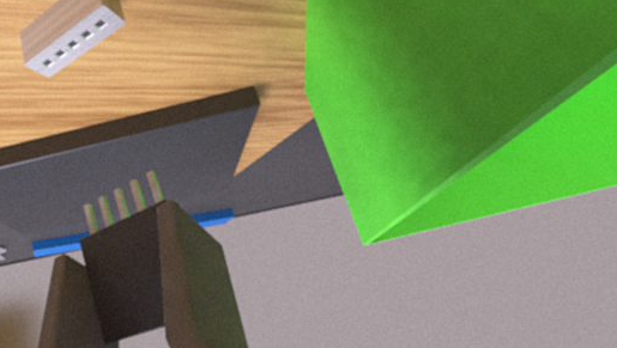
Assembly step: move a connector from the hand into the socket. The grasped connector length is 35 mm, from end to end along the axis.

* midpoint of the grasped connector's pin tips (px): [117, 189]
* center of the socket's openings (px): [73, 44]
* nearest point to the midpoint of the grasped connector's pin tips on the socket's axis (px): [102, 191]
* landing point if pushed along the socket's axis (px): [87, 44]
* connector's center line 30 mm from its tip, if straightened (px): [142, 310]

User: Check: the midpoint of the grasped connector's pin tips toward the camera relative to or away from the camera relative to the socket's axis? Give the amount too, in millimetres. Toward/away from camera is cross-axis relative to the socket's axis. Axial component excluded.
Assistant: away, 1.1 mm

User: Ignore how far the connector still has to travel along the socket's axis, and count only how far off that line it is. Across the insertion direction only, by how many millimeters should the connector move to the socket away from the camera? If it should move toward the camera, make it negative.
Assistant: -1.1 mm

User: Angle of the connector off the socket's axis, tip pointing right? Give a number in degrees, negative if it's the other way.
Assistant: -3.8

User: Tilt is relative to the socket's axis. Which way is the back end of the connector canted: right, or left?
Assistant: It's canted right.

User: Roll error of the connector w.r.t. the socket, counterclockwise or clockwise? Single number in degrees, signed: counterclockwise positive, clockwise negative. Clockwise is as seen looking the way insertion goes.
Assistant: -1.6

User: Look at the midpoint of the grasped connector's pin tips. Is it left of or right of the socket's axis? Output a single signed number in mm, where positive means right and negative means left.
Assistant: +3.8

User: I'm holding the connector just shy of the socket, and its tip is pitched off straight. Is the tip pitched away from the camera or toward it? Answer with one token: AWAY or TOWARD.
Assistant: AWAY

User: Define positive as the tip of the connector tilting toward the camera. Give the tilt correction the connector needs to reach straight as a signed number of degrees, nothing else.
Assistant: 1.5
